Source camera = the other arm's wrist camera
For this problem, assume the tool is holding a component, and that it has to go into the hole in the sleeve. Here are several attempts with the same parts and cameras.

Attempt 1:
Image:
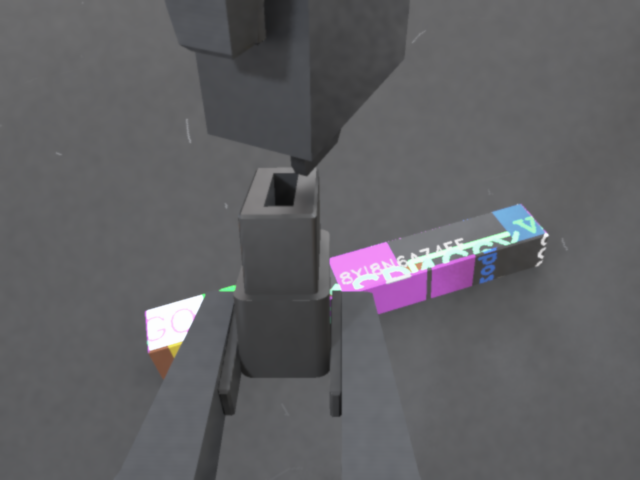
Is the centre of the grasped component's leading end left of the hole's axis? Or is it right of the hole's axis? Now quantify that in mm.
5 mm right

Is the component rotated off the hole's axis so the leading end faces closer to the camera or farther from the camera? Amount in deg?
16° farther

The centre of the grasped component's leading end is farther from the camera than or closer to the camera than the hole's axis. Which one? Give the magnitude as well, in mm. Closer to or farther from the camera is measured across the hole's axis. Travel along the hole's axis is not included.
6 mm farther

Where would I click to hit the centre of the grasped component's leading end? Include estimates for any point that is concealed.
(317, 157)

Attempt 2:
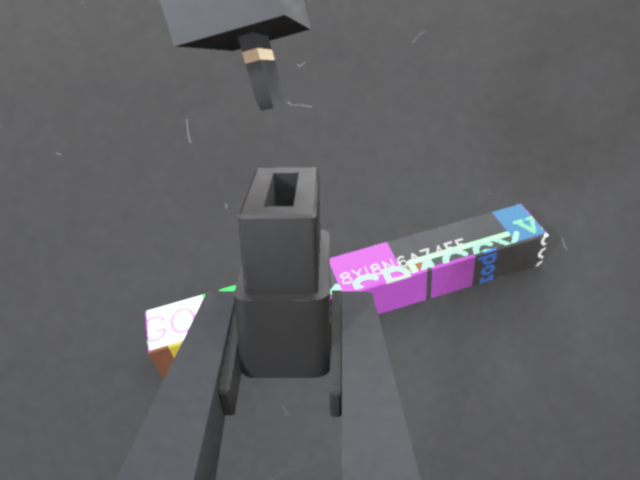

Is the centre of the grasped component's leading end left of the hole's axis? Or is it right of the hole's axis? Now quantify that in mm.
1 mm left

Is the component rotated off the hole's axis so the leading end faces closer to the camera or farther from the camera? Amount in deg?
10° closer

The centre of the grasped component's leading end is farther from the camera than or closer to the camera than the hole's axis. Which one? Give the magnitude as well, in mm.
11 mm farther

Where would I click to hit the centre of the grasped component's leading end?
(273, 106)

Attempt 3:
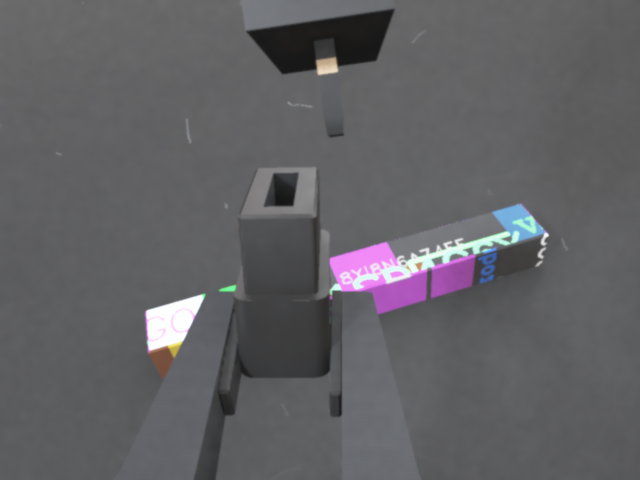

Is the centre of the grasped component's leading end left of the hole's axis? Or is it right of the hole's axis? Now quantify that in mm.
7 mm right

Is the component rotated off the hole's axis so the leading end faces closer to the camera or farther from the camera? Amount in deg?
16° closer

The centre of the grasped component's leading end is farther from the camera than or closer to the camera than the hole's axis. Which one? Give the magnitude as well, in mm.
6 mm closer

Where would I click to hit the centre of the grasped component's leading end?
(336, 135)

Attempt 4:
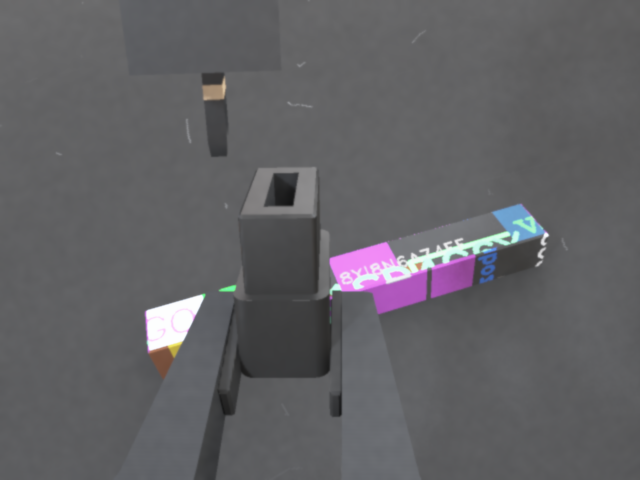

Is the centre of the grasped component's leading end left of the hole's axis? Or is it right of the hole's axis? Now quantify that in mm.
8 mm left

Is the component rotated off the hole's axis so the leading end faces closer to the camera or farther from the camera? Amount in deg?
4° closer

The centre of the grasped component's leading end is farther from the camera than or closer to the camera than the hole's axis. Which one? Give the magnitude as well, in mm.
4 mm closer

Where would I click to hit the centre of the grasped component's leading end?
(220, 147)

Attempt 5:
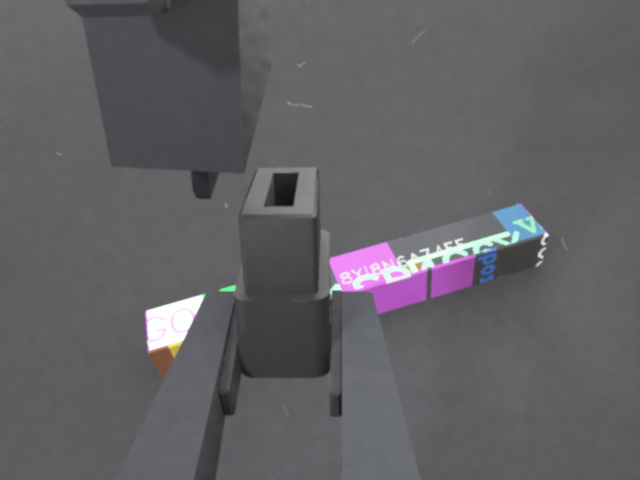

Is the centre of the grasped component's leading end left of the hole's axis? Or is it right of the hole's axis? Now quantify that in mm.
10 mm left

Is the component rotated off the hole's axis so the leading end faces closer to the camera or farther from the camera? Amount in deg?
12° farther

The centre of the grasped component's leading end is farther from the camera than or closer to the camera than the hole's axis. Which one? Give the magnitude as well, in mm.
2 mm farther

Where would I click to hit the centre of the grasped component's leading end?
(210, 178)

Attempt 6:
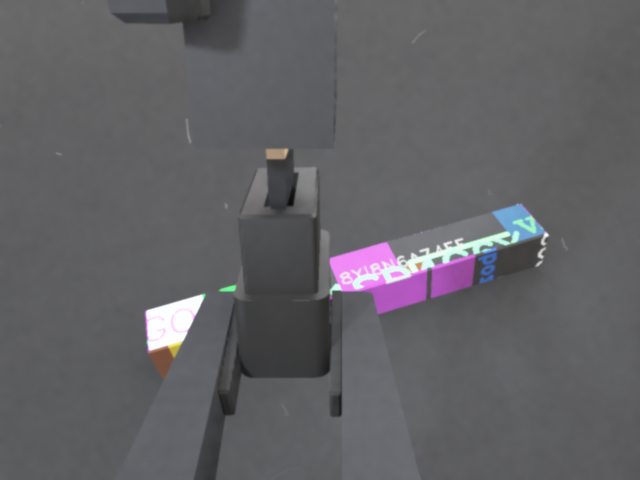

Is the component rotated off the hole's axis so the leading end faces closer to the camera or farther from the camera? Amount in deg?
2° closer

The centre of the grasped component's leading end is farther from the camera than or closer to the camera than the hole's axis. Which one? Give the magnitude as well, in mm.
4 mm closer

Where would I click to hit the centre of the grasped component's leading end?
(282, 196)

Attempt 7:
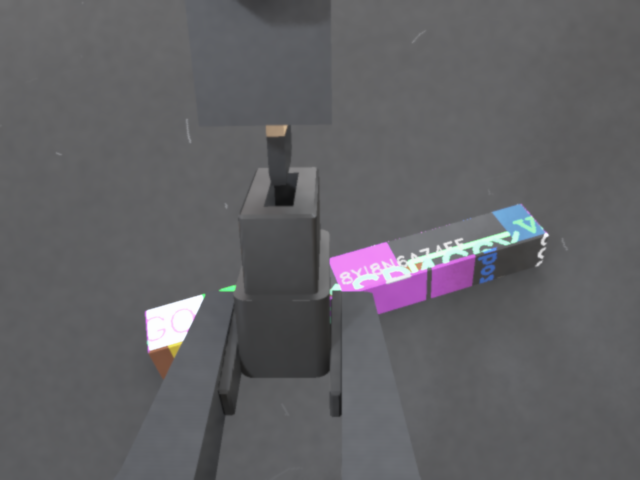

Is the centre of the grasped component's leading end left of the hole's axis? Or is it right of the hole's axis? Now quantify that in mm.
0 mm

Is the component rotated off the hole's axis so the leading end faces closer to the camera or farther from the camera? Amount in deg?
0°

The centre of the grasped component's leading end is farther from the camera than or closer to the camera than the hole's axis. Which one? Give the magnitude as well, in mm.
0 mm

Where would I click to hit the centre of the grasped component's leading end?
(281, 172)

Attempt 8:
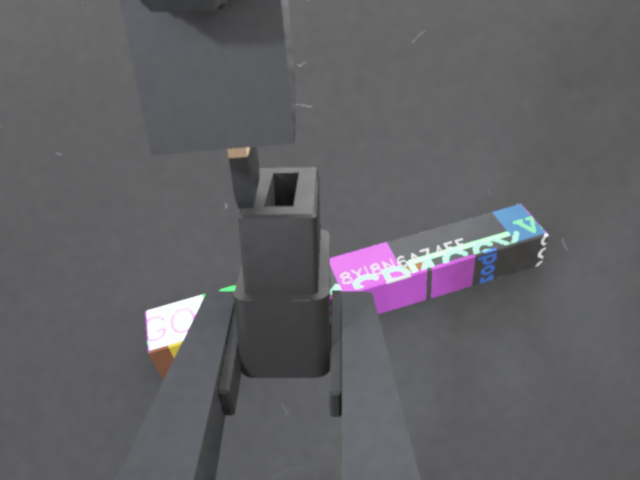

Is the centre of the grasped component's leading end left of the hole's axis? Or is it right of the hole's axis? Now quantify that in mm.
4 mm left

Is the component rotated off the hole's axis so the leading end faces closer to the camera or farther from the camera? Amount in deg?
0°

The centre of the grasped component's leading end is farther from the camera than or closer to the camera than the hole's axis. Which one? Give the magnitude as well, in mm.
5 mm closer

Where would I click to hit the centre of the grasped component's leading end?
(249, 193)
